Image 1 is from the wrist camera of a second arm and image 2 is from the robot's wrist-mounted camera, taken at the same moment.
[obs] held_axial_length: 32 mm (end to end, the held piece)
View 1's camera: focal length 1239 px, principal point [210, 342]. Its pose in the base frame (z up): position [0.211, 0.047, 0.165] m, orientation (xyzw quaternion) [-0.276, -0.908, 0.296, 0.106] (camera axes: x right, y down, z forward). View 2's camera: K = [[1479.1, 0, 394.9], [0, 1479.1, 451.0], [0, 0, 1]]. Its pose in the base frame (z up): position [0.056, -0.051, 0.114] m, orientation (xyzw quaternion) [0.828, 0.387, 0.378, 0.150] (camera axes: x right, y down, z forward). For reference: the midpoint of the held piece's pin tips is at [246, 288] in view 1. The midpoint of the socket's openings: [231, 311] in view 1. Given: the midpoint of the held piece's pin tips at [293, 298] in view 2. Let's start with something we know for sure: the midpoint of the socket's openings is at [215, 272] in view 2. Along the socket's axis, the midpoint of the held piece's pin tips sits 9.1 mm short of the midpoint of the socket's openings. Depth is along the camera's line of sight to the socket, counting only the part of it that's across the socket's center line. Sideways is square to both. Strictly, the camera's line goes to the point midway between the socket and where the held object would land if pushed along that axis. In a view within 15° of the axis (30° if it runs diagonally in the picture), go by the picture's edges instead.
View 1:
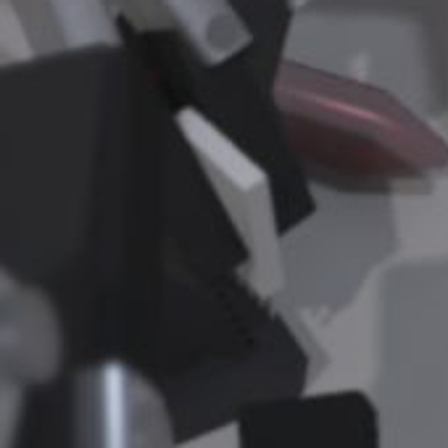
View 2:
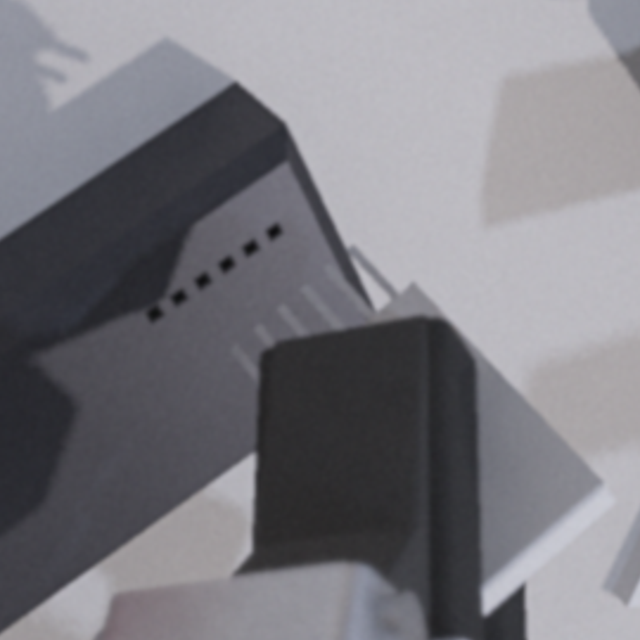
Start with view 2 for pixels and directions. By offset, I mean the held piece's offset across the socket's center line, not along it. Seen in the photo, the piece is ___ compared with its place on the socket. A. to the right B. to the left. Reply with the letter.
A

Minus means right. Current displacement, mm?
-3 mm

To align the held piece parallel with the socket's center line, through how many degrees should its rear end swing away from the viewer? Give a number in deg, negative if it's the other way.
-10

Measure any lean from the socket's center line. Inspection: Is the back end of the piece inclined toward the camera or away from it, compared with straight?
The back end is inclined 10° away from the camera.

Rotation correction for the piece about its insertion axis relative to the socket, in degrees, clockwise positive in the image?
+10

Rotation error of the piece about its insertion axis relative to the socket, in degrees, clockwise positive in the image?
-10
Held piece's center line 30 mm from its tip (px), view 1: [218, 158]
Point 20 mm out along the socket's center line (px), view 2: [324, 390]
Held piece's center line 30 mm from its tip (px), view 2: [507, 545]
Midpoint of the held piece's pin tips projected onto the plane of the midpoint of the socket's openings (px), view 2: [245, 249]
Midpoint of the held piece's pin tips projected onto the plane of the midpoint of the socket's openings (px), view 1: [243, 326]

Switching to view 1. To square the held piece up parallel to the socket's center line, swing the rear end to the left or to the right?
Right

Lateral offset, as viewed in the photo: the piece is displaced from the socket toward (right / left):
Right

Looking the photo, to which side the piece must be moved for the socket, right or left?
Left
